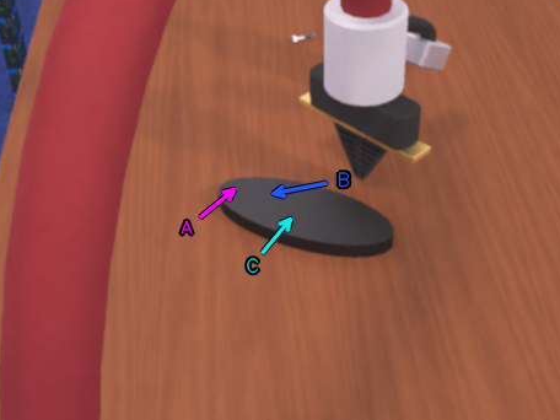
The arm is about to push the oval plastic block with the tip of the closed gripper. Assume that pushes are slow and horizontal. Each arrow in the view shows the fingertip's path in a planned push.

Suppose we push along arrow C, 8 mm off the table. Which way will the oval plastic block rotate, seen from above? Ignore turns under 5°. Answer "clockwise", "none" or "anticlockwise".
clockwise
